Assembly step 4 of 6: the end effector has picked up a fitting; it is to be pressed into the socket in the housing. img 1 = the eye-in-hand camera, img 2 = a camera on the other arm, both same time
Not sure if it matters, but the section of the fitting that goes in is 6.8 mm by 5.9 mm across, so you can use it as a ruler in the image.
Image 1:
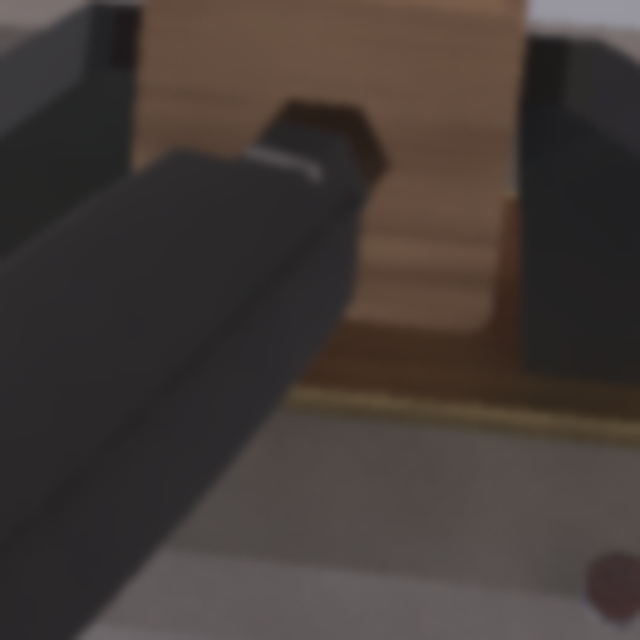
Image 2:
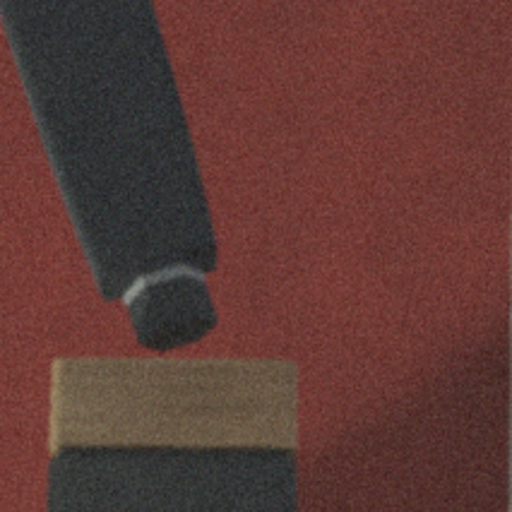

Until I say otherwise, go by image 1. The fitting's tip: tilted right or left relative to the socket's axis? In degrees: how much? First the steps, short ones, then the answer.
Tip at (308, 181)
20 mm back along its center line: (124, 355)
If it were straight, that would be at (263, 379)
The difference has a component of 141.1 px left
At about 23.24 px/mm, that's 141.1 / 23.24 = 6.1 mm
Its tail end leans asin(6.1 / 20) = 18° that way, so its tip points right
Answer: Right, 18 deg

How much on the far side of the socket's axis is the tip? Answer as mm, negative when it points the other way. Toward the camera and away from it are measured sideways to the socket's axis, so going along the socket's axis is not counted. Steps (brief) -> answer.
Image 1: tip at (308, 181), socket at (318, 158)
Image 2: tip at (179, 334), socket at (178, 396)
Let g be the gap along the axis, d the offset away from image 1's camera, and s the offset to the right in image 1
s ≈ -0.3 mm
In image 1 it looks 1.1 mm out along the axis: 0.43 g + 0.9 d = 1.1
In image 2 it looks 5.0 mm out along the axis: 0.95 g + 0.32 d + 0.05 s = 5.0
Solving: g = 5.8 mm, d = -1.5 mm
Answer: -1.5

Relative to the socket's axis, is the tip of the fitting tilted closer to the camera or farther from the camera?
Closer

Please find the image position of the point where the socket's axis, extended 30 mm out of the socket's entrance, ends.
(251, 458)

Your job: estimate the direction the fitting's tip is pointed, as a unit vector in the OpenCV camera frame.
[0.53, -0.43, 0.73]

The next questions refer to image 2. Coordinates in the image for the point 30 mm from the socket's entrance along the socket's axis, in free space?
(186, 60)

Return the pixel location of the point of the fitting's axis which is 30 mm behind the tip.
(79, 22)

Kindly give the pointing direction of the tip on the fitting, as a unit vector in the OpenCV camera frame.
[0.29, 0.91, -0.31]

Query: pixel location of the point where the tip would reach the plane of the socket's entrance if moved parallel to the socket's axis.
(177, 403)

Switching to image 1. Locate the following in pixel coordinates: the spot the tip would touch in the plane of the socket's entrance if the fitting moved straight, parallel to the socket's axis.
(319, 130)
